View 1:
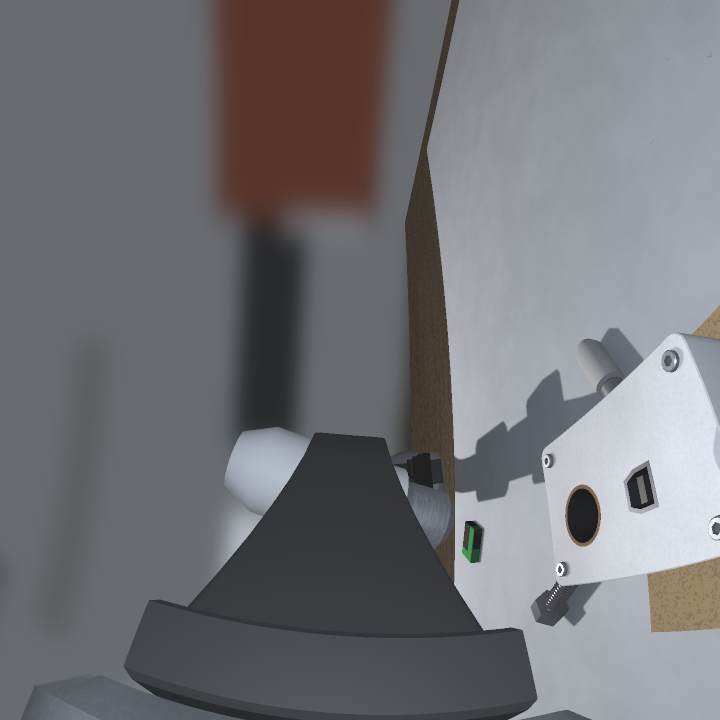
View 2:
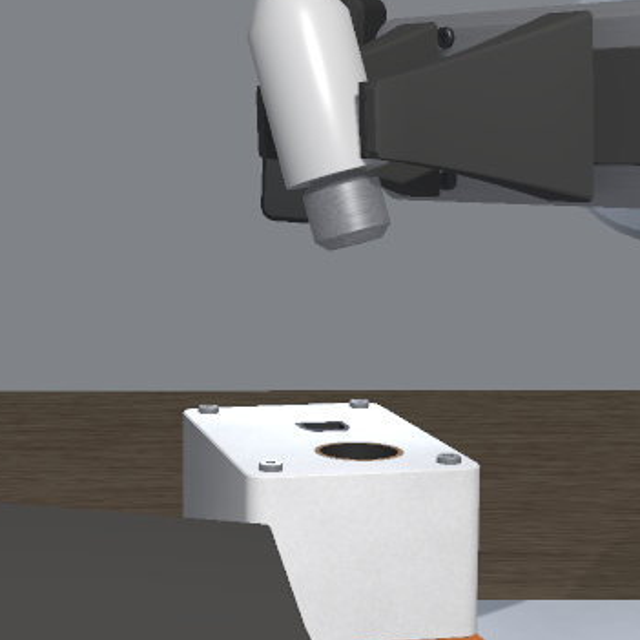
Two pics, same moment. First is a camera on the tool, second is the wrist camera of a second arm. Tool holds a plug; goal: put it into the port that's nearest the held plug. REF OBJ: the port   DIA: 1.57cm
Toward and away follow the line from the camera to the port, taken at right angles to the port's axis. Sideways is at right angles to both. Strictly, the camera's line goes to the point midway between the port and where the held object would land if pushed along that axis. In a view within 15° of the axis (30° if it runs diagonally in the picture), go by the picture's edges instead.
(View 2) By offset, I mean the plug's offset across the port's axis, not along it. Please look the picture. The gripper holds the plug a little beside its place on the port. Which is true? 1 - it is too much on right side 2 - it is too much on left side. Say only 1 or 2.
2
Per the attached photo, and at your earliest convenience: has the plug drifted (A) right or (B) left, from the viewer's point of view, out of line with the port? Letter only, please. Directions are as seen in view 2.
B
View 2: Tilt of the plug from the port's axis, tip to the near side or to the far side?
Near side
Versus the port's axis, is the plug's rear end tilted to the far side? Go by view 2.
Yes
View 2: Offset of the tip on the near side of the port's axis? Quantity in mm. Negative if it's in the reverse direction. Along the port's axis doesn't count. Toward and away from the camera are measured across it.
-1
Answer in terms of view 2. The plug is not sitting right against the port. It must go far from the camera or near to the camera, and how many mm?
Near to the camera, by 1 mm.
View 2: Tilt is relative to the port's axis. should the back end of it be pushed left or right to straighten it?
right
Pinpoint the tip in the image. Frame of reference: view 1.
(444, 523)
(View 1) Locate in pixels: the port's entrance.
(581, 515)
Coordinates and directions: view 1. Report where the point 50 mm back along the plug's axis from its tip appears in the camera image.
(243, 461)
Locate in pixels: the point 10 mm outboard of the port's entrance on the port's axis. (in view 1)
(552, 519)
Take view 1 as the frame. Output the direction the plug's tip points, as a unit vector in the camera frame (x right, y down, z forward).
[0.94, 0.33, 0.06]
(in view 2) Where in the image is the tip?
(355, 244)
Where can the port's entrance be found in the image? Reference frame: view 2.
(358, 451)
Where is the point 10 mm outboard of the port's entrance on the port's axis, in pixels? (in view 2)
(359, 402)
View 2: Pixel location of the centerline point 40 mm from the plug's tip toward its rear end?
(304, 49)
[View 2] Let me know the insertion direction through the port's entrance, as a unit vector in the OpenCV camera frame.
[0.00, 0.99, 0.12]
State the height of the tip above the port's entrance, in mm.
42 mm
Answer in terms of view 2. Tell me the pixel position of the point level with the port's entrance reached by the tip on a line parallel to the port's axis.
(353, 450)
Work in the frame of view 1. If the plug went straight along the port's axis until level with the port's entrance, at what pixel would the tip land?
(584, 511)
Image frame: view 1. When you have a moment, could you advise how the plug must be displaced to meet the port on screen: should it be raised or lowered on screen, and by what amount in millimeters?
Lowered, 1 mm
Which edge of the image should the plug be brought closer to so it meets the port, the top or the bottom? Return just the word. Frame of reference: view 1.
bottom
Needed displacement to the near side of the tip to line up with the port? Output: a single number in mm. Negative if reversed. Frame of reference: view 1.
-1
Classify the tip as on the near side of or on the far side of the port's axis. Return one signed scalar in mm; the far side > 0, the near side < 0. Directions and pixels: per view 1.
-1
